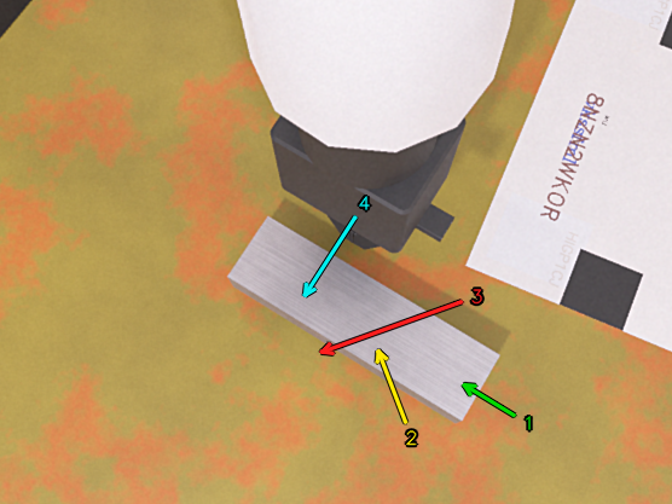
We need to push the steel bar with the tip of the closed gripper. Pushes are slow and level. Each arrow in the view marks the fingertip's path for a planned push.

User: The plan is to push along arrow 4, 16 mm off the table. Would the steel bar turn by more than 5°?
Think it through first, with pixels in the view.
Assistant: The push goes from [355, 217] to [305, 294].
In the view, it goes mostly down.
The center of mass is at [361, 319].
The push's line passes left of the center of mass.
Pushing down, left of the center of mass, turns it counterclockwise.
Answer: Yes.
